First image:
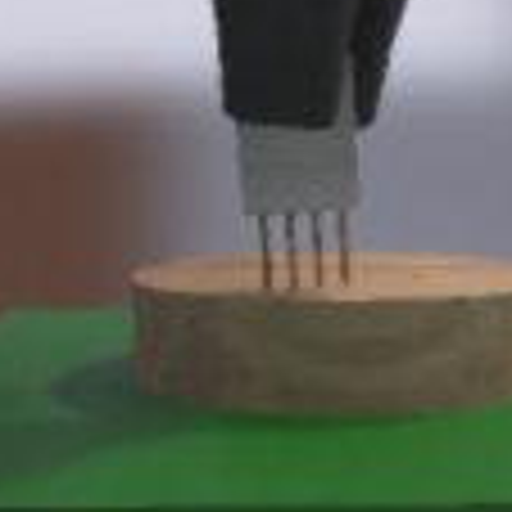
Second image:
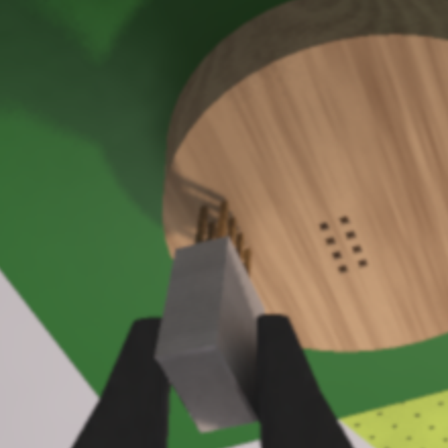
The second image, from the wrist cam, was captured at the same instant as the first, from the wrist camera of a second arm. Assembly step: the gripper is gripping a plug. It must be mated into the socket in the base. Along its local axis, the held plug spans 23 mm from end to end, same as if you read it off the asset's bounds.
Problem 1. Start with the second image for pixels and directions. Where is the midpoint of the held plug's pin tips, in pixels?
[226, 229]

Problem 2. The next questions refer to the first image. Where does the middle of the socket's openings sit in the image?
[381, 275]

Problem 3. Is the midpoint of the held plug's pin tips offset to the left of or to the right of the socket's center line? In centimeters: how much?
left, 0.8 cm

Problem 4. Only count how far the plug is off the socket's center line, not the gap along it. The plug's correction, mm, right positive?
8 mm

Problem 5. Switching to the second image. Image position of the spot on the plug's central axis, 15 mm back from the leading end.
[215, 329]

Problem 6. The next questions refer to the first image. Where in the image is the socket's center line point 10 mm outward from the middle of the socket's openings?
[381, 185]

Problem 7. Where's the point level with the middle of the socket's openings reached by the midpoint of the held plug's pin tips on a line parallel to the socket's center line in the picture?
[307, 289]

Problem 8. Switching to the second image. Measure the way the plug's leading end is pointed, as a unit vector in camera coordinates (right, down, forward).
[0.06, -0.52, 0.85]

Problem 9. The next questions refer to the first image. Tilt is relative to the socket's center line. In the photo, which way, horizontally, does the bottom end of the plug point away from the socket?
Right

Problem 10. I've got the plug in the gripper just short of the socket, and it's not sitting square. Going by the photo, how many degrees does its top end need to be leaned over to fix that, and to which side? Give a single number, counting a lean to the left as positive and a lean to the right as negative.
-3°

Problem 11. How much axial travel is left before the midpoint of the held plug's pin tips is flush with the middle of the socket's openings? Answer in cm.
0.0 cm

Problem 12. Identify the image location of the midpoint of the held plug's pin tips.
[307, 284]

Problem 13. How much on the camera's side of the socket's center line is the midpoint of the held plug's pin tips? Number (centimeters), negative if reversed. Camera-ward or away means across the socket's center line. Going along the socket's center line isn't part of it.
1.2

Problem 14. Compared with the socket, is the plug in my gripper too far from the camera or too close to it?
It's too close to the camera.

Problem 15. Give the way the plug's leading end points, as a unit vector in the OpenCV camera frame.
[0.07, 0.93, 0.35]

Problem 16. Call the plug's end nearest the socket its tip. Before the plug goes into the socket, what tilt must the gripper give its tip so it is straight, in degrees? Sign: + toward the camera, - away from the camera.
+5°

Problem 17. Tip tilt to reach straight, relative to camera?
5° toward the camera.

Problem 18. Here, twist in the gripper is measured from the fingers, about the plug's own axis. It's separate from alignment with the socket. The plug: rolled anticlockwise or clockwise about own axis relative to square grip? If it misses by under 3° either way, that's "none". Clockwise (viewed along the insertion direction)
anticlockwise

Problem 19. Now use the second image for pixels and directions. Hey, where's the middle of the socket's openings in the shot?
[343, 245]

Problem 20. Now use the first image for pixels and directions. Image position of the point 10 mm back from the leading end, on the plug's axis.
[300, 185]

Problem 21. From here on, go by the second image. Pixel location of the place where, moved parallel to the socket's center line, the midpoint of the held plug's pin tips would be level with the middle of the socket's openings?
[226, 226]
